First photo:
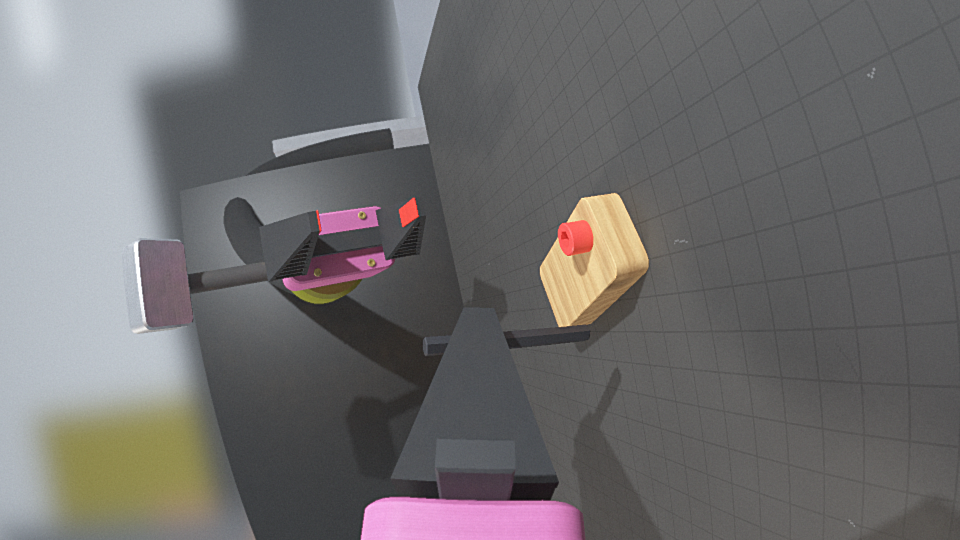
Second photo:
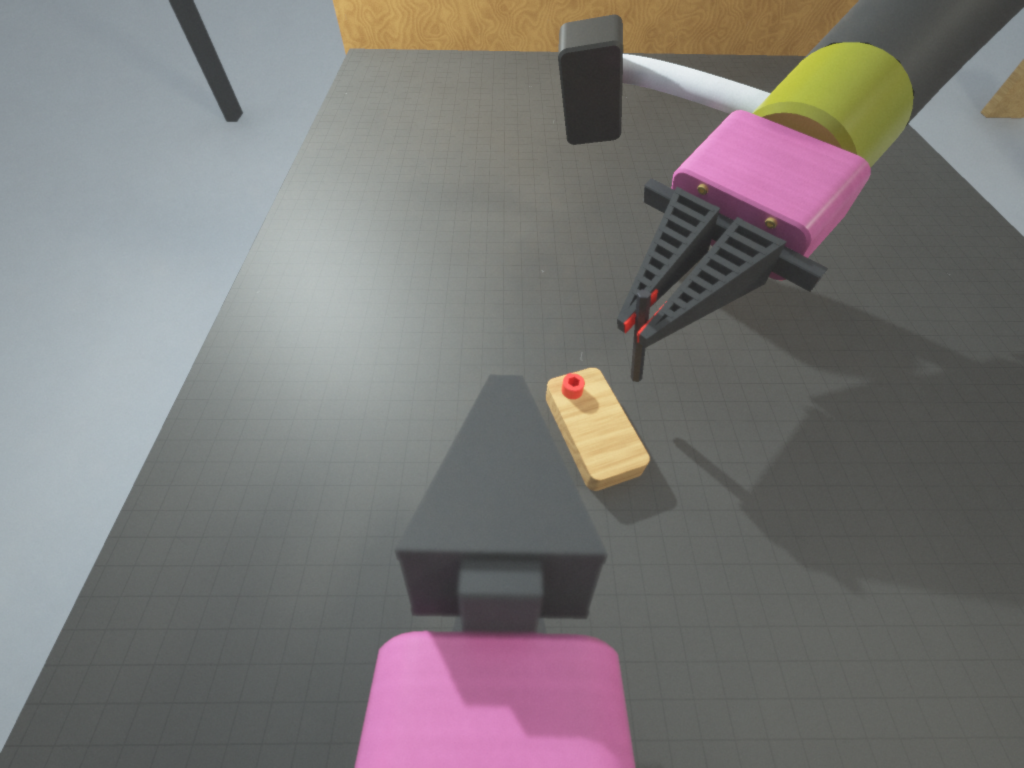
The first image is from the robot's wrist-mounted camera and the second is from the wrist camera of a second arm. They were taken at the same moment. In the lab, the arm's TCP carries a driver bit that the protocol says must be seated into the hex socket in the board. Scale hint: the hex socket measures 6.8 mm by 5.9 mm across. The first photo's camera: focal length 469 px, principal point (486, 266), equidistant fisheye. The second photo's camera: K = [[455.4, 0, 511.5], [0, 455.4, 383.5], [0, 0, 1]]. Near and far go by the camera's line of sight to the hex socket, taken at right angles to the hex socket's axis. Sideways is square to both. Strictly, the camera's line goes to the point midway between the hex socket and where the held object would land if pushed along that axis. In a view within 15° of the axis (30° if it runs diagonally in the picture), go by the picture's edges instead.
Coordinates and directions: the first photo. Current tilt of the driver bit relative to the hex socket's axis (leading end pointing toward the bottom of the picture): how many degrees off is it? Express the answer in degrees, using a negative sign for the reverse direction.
+9
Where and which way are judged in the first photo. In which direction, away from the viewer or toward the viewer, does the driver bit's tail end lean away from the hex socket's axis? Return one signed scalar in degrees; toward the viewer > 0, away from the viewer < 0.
+6
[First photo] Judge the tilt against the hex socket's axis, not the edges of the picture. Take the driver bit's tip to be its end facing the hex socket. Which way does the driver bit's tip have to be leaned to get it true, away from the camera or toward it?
Toward
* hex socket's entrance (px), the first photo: (564, 239)
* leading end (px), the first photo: (586, 332)
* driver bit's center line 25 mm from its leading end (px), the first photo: (520, 339)
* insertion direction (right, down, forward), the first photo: [0.94, -0.19, 0.27]
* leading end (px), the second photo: (636, 378)
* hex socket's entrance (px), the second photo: (573, 381)
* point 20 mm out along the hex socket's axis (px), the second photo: (579, 358)
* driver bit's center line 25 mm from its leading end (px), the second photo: (639, 344)
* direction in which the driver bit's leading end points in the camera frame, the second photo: [0.14, 0.65, 0.75]
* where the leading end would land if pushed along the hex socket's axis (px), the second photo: (636, 379)
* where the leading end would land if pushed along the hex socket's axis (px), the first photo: (588, 332)
